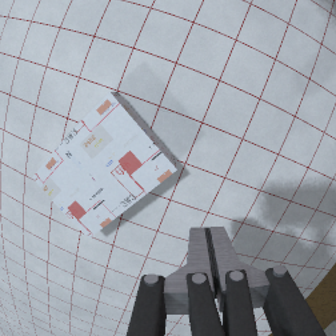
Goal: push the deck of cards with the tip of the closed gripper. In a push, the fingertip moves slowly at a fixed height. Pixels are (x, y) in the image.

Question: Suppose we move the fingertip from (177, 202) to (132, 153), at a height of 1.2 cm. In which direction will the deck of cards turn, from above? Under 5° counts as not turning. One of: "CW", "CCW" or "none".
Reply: CCW
